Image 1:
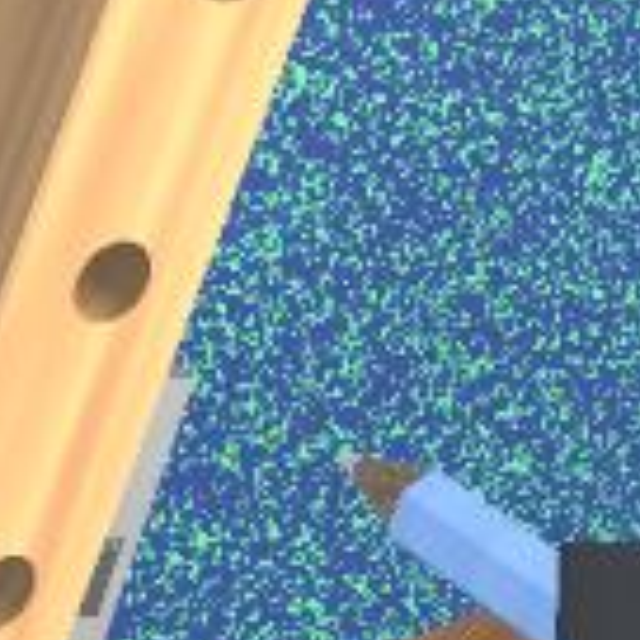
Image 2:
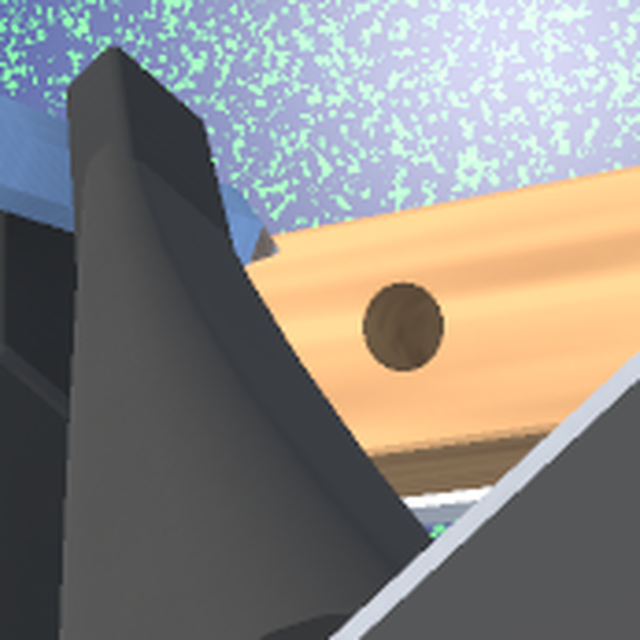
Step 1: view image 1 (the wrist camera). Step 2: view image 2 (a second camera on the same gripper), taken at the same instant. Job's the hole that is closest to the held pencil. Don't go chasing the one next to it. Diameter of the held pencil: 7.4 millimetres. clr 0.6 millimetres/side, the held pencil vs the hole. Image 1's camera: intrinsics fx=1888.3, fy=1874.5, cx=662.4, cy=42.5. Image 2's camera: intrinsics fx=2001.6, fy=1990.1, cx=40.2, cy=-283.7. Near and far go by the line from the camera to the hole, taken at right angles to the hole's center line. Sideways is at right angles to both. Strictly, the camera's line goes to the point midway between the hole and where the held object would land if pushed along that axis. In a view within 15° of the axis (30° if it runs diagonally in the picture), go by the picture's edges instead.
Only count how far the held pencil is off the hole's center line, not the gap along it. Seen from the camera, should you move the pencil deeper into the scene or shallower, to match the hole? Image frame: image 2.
Deeper
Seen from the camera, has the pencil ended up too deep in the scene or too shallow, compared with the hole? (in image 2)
Too shallow
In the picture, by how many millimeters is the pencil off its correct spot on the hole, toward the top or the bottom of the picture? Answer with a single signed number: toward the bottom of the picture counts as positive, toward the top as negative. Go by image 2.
-2.8 mm
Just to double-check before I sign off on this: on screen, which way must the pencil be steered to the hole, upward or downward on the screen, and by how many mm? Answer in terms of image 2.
Downward, 2.8 mm
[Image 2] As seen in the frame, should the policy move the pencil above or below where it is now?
Below
